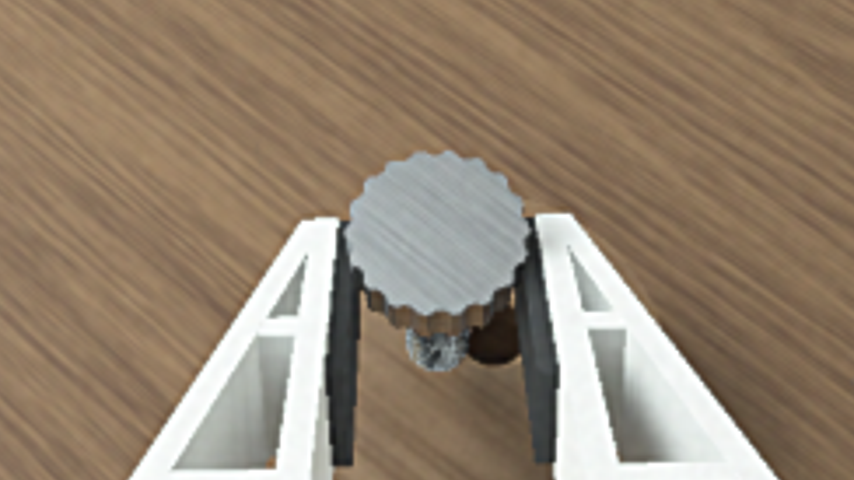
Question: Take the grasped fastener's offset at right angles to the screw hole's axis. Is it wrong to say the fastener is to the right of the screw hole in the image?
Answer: Yes
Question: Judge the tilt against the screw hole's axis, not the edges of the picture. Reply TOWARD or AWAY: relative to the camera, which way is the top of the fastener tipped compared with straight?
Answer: TOWARD
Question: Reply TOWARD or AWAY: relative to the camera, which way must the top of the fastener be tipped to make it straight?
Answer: AWAY
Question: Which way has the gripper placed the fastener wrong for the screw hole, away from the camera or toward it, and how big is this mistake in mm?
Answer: Toward the camera, 5 mm.
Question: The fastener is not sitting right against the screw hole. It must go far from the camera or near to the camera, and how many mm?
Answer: Far from the camera, by 5 mm.
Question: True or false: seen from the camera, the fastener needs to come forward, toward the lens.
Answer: False
